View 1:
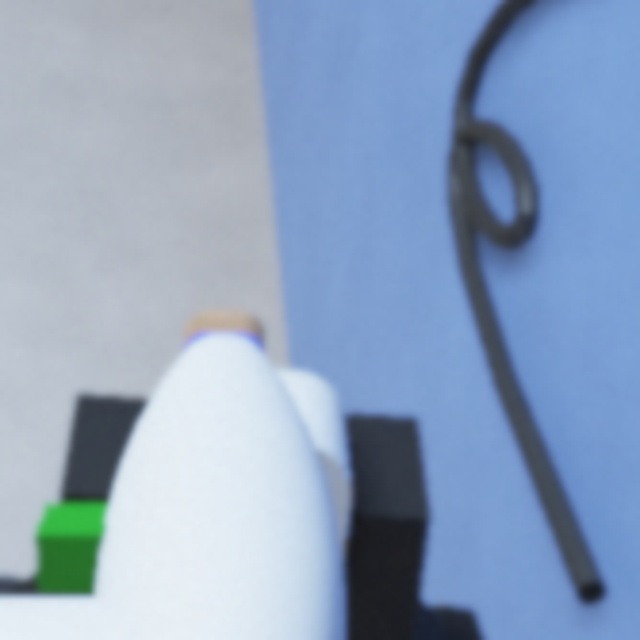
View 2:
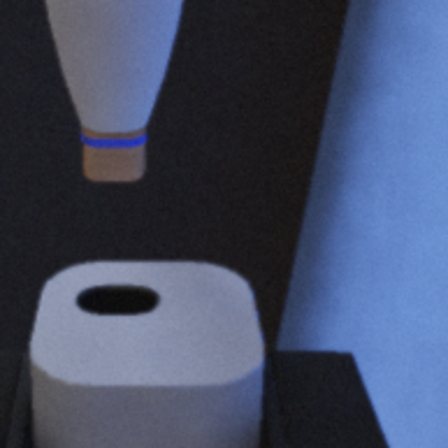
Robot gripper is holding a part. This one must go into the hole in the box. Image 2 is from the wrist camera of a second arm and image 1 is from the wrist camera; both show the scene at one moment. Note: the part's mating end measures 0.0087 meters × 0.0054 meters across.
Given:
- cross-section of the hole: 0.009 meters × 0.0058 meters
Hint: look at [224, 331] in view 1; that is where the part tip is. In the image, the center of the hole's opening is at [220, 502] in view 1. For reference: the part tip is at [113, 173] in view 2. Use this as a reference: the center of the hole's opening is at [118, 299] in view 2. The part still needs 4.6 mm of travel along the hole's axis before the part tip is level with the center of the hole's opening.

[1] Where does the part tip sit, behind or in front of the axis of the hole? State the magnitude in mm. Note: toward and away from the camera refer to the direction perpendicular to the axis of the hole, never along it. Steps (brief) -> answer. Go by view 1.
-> View 1: tip at [224, 331], hole at [220, 502]
View 2: tip at [113, 173], hole at [118, 299]
Let g be the gap along the axis, d the offset away from view 1's camera, and s the offset to the right in view 1
s ≈ -0.1 mm
In view 1 it looks -18.3 mm out along the axis: 0.6 g + 0.8 d = -18.3
In view 2 it looks 17.3 mm out along the axis: 0.86 g - 0.51 d + 0.01 s = 17.3
Solving: g = 4.5 mm, d = -26.3 mm
Answer: in front, 26.3 mm
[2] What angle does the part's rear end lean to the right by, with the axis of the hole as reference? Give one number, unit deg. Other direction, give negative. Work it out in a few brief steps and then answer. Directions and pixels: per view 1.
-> Tip at [224, 331]
30 mm back along its center line: [221, 502]
If it were straight, that would be at [219, 499]
The difference has a component of 2.5 px to the right
At about 11.06 px/mm, that's 2.5 / 11.06 = 0.2 mm
Its rear end leans asin(0.2 / 30) = 0° that way
Answer: 0
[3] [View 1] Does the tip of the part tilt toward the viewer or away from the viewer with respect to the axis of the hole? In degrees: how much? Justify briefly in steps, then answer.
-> Tip at [224, 331]
30 mm back along its center line: [221, 502]
If it were straight, that would be at [219, 499]
The difference has a component of 3.1 px away from the viewer
At about 9.04 px/mm, that's 3.1 / 9.04 = 0.3 mm
Its rear end leans asin(0.3 / 30) = 1° that way, so its tip points toward the viewer
Answer: toward, 1°
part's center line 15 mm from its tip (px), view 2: [114, 72]
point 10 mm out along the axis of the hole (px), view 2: [117, 219]
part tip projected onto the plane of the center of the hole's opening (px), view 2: [114, 203]
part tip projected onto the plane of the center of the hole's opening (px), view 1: [225, 310]
